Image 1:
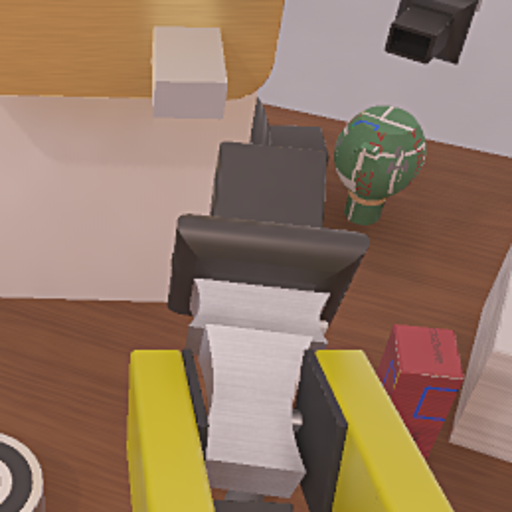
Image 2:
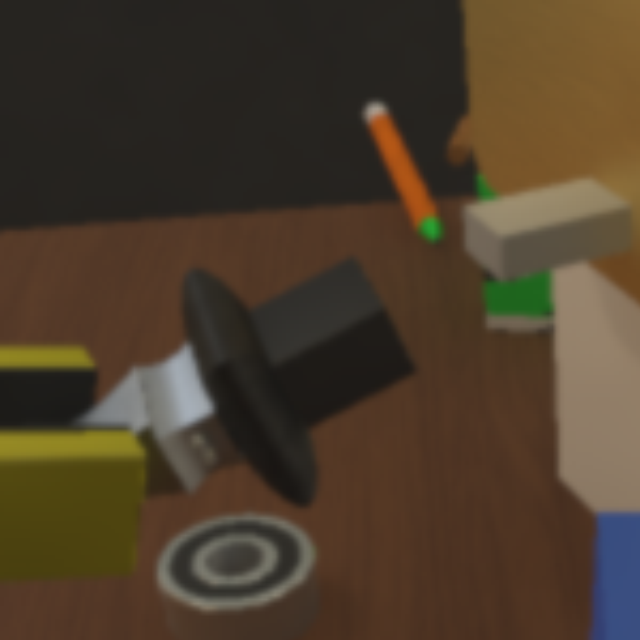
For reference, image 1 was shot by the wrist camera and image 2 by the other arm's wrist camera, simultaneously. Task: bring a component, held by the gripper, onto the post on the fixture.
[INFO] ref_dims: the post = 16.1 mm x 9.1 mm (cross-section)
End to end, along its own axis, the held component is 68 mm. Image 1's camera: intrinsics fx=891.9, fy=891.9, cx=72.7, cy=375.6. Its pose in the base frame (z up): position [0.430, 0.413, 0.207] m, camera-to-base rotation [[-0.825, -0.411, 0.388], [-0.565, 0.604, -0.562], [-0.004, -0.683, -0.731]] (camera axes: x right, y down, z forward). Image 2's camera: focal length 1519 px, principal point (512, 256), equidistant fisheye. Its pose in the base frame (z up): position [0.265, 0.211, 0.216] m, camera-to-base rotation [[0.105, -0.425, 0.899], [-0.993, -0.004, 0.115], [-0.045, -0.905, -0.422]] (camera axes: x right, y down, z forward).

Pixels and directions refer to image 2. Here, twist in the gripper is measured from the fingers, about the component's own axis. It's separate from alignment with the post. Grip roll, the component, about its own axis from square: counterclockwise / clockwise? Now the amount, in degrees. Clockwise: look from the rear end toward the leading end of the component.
2 degrees counterclockwise
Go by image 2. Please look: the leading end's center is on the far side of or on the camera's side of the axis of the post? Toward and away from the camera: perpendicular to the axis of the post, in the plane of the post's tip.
Camera's side
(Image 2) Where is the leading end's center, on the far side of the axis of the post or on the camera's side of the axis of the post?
Camera's side
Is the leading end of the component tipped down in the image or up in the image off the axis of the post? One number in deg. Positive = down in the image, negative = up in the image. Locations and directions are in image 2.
-14
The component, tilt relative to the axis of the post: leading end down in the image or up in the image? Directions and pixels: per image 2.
Up
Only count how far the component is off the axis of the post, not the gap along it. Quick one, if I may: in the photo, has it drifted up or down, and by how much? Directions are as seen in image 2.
Down, 7.5 mm
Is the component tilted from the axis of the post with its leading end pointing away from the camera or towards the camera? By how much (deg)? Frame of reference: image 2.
15 degrees towards
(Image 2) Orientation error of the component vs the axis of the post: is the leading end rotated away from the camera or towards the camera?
Towards
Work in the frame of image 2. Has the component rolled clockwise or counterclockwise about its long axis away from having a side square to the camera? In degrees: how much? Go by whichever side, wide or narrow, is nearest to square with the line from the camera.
30 degrees clockwise
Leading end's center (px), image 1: (268, 167)
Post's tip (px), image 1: (189, 100)
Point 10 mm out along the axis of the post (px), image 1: (191, 124)
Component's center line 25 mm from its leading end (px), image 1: (259, 270)
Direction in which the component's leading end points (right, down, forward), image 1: [0.16, -0.90, 0.40]
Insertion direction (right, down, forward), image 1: [0.05, -0.73, 0.68]
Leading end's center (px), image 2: (385, 312)
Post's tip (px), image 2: (482, 243)
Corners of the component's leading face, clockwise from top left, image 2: (353, 252), (385, 306), (419, 374), (385, 317)
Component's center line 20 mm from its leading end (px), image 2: (279, 367)
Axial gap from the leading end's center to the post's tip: 24.9 mm
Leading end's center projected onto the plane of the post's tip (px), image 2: (519, 278)
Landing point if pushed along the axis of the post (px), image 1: (257, 104)
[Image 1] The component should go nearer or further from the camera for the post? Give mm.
Nearer, 4.1 mm.
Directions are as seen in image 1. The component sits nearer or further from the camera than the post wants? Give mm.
Further, 4.1 mm.
